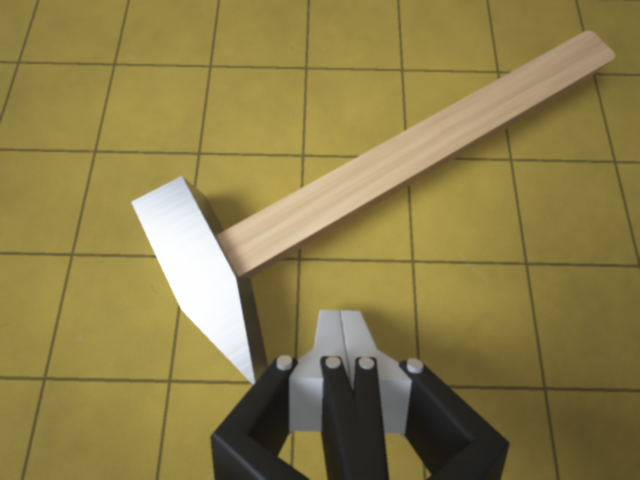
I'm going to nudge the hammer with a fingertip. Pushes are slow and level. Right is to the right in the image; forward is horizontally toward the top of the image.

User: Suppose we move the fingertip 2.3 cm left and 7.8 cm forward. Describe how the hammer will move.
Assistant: It slides, and turns counterclockwise by about 40° (seen from above).

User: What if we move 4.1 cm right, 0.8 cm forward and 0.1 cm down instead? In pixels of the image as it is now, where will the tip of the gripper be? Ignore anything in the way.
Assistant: [424, 312]

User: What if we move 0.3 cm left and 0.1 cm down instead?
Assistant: [332, 329]
